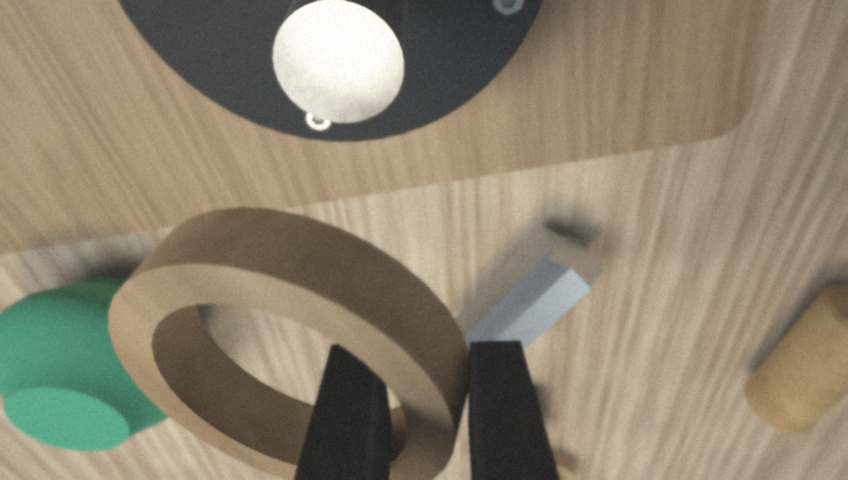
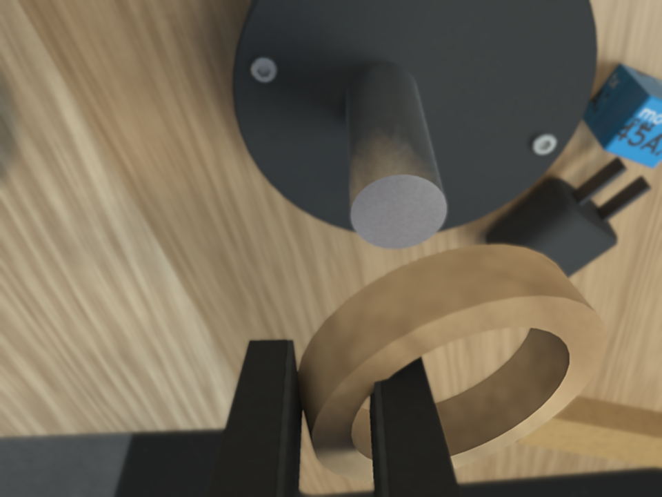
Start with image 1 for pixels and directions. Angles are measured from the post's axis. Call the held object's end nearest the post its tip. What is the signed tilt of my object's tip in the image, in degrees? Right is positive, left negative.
14.4°
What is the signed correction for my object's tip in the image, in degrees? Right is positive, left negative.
-14.4°
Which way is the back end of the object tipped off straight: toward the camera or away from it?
The back end is tipped away from the camera.
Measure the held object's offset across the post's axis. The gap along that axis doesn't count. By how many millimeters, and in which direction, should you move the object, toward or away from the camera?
10.9 mm toward the camera
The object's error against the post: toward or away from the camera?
Away
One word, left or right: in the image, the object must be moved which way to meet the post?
left
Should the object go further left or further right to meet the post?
left
